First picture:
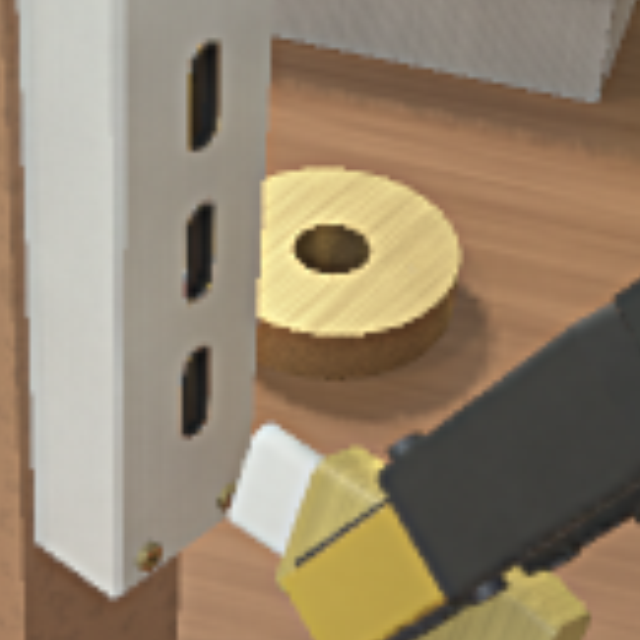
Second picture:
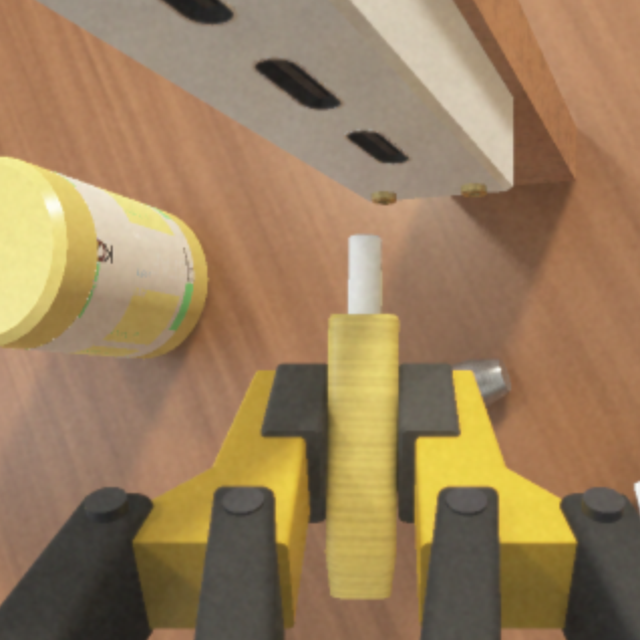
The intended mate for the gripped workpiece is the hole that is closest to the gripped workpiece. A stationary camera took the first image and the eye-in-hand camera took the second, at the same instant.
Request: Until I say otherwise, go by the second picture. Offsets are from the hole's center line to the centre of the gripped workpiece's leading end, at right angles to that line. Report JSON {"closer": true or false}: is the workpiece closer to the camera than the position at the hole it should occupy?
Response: {"closer": false}
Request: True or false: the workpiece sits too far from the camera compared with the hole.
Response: True
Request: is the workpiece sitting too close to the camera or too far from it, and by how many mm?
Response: too far from the camera, 4.4 mm
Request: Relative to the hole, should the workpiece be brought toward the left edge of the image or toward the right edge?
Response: It should be brought toward the right edge.
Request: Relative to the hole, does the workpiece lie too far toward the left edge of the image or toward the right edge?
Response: It lies too far toward the left edge.
